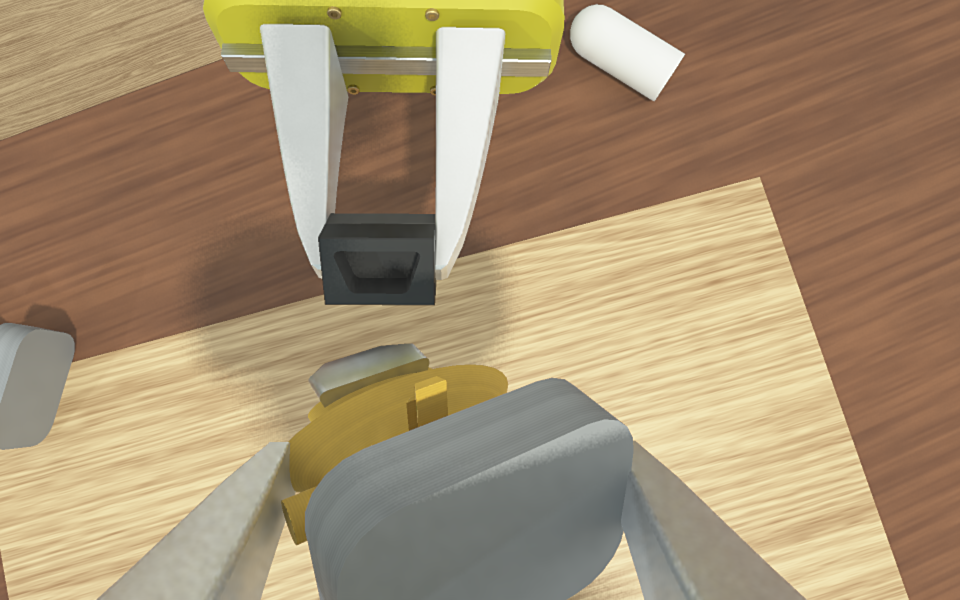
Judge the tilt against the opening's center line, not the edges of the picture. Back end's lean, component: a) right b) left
a
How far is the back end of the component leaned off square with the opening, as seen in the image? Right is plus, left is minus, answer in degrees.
28°
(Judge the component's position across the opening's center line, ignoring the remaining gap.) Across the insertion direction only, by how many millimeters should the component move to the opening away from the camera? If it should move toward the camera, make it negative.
-2.8 mm
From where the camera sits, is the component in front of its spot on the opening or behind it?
behind
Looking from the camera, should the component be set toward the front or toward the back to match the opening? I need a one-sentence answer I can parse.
It should be set toward the front.
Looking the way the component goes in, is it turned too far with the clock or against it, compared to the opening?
Against it
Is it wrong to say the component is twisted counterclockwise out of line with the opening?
No
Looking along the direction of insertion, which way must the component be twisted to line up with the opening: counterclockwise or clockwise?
clockwise
